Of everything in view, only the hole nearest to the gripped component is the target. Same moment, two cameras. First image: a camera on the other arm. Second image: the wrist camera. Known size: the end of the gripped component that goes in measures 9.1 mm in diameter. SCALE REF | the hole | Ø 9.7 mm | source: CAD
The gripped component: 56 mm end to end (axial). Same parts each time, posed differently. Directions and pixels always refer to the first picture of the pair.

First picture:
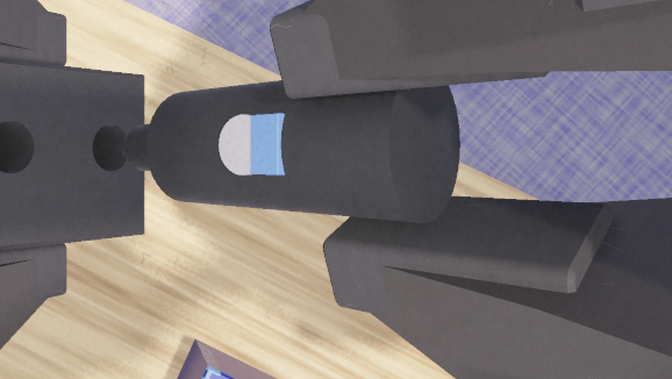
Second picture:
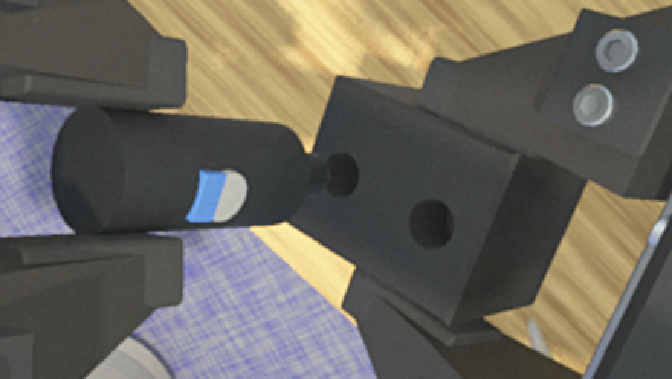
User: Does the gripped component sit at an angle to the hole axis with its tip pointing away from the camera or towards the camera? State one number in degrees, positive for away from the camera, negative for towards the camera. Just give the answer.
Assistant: 0.0
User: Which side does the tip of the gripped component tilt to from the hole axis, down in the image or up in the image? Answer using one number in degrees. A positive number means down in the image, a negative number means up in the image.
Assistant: 0.0
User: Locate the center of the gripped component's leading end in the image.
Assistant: (133,147)
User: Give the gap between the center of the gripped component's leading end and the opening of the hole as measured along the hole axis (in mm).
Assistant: 7.2 mm

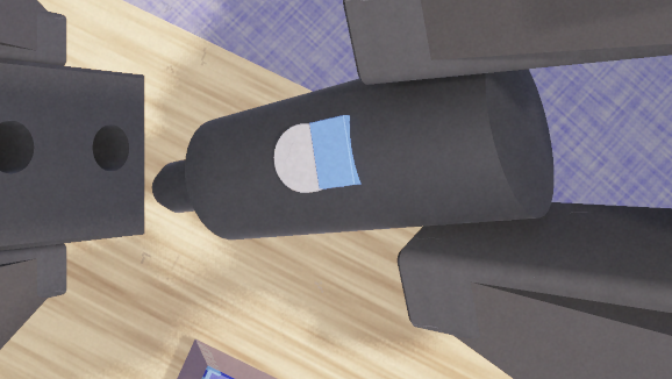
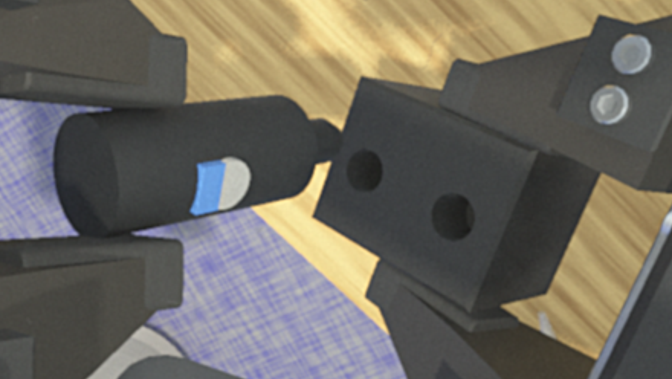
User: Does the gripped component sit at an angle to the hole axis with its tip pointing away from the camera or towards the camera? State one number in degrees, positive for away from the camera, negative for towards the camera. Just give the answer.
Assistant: -0.9
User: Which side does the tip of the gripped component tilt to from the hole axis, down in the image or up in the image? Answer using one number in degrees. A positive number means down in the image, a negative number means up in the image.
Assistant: 9.6
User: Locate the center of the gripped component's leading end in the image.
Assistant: (163,189)
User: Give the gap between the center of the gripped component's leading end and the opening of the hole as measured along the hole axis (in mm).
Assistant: 18.4 mm

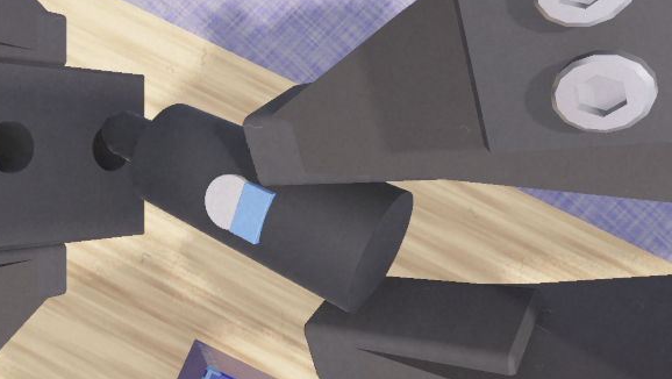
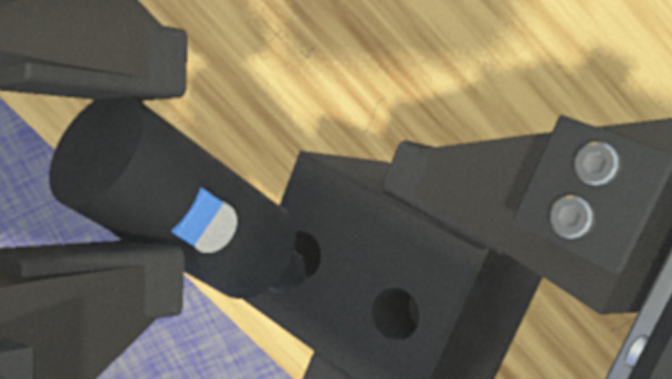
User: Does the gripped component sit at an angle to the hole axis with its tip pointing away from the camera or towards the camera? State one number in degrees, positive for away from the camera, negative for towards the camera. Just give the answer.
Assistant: -9.4
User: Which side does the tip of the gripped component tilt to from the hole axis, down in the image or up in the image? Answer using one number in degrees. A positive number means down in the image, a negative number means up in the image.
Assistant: -21.4
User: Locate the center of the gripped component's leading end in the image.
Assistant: (112,127)
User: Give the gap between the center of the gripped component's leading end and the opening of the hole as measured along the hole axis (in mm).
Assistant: 1.8 mm
